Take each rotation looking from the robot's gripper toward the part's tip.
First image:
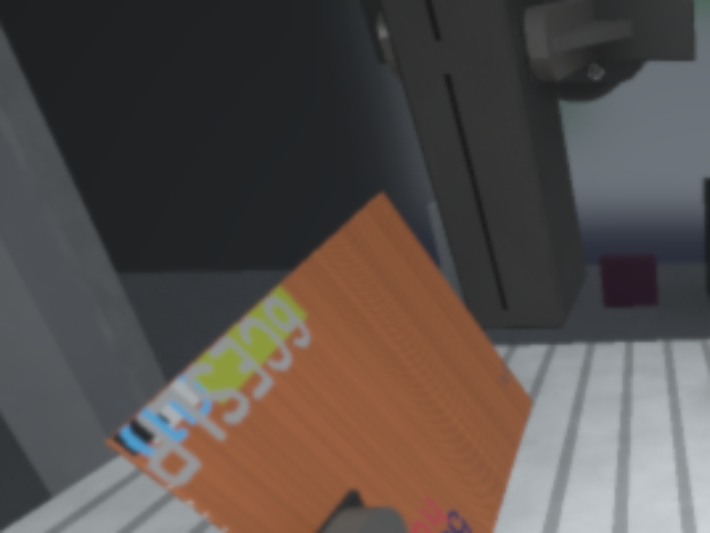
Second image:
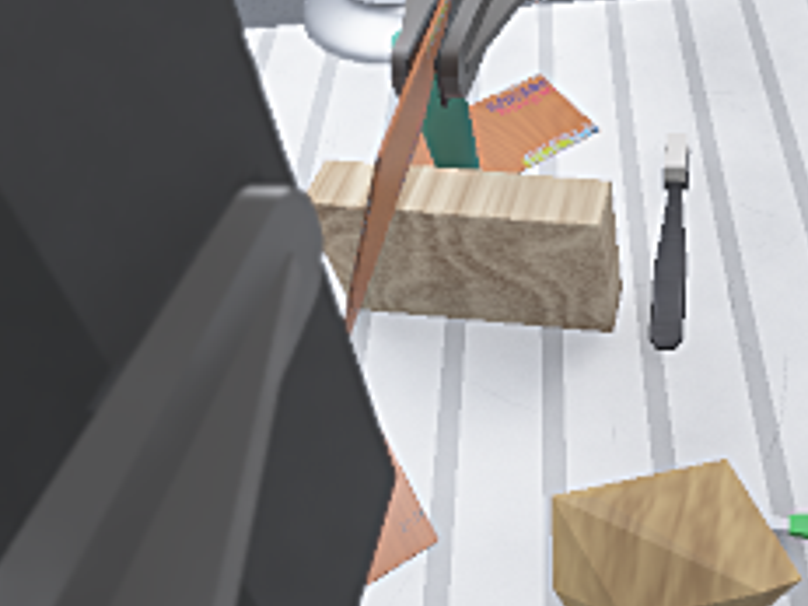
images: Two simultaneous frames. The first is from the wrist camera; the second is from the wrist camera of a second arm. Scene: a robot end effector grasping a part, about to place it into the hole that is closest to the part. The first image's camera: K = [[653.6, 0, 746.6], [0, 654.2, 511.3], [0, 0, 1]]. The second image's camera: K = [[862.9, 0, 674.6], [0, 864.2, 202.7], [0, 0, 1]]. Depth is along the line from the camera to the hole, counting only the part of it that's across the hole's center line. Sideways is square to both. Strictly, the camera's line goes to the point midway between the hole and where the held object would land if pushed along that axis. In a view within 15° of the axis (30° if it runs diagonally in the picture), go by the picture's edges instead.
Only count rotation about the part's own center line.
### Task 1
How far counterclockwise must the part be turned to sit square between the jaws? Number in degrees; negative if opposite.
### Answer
-20

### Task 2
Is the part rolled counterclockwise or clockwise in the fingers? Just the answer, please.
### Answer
counterclockwise
